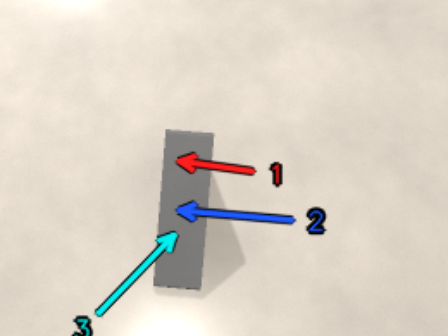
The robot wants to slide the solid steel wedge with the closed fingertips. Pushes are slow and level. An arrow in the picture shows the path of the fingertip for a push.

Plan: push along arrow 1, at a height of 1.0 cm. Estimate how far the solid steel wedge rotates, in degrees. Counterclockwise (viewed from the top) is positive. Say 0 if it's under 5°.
48
